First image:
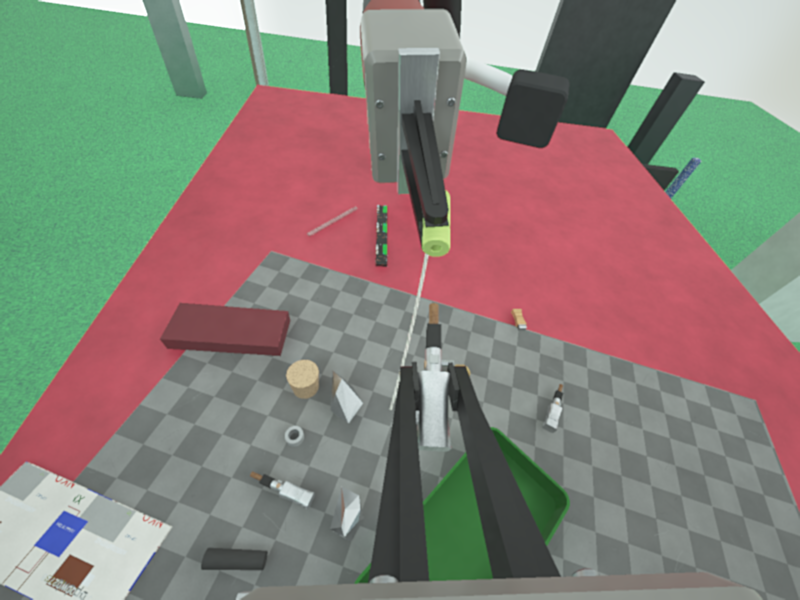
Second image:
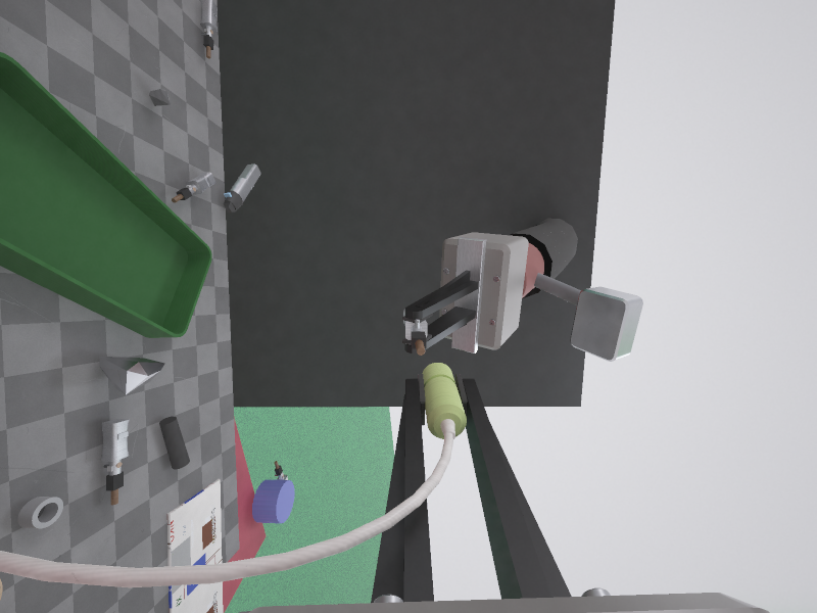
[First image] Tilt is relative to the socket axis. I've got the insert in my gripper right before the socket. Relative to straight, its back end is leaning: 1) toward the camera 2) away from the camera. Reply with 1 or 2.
2
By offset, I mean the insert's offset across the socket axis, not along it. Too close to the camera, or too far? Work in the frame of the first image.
Too far.
